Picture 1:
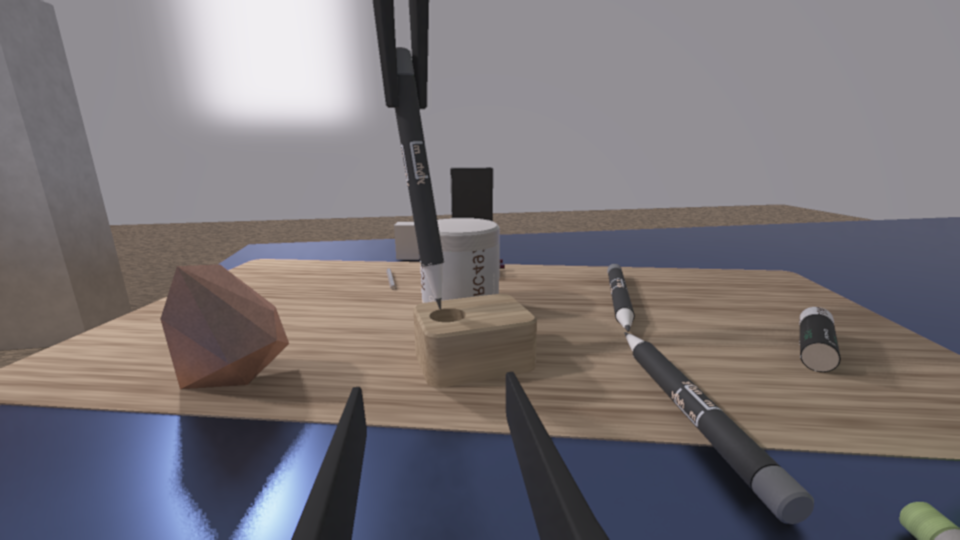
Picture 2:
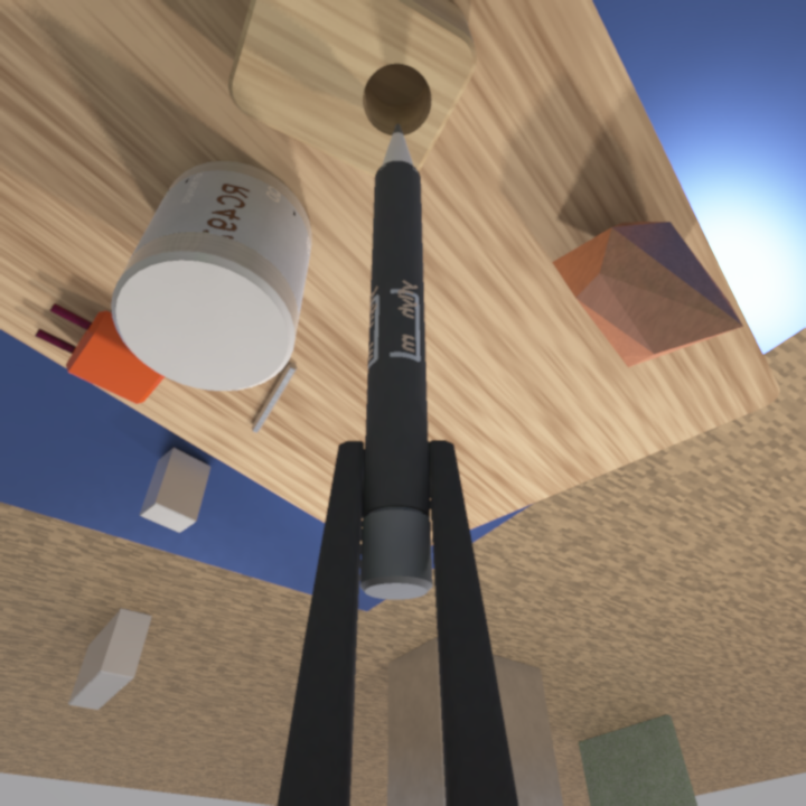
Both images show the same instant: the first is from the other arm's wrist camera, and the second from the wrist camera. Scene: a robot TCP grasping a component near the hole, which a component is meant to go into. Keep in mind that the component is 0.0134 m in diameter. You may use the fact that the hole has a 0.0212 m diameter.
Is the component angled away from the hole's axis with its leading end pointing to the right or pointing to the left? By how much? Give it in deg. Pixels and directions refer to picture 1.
right, 7.2°
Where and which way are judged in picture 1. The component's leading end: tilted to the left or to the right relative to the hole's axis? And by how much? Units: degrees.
right, 7.2°
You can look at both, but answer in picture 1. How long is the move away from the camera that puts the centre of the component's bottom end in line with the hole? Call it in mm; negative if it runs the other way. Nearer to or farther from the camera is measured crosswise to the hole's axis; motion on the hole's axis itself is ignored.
-5
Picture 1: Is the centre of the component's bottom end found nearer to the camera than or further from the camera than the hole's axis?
further
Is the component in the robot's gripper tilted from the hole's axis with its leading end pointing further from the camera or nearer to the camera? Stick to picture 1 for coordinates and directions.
nearer
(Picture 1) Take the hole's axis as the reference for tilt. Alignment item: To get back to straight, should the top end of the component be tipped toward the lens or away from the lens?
The top end should be tipped 9.5° toward the lens.
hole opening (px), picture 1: (447, 315)
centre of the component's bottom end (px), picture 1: (440, 308)
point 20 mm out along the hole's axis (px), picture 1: (446, 281)
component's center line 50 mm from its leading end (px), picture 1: (426, 223)
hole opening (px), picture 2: (397, 101)
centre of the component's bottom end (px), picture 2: (397, 125)
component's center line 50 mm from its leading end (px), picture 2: (397, 238)
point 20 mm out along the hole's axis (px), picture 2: (397, 127)
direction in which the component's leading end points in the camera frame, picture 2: [0.00, -0.85, 0.53]
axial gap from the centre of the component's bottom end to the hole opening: 2 mm
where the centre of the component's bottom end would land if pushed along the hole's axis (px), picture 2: (397, 122)
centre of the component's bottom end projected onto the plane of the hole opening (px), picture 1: (440, 312)
